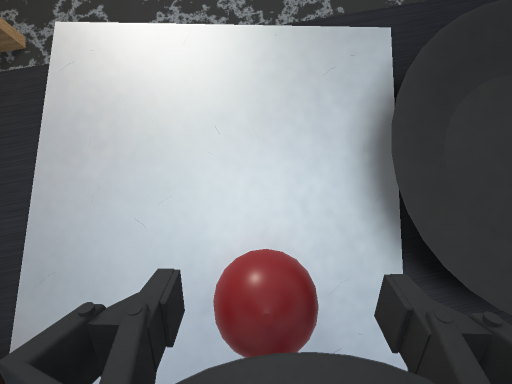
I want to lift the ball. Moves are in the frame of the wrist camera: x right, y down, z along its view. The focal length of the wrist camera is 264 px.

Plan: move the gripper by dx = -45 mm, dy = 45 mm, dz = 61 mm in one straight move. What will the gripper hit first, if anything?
The ball

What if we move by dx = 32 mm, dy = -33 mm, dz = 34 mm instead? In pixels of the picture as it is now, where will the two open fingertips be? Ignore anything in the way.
(259, 206) and (408, 210)

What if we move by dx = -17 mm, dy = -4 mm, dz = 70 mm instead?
(187, 246) and (305, 249)
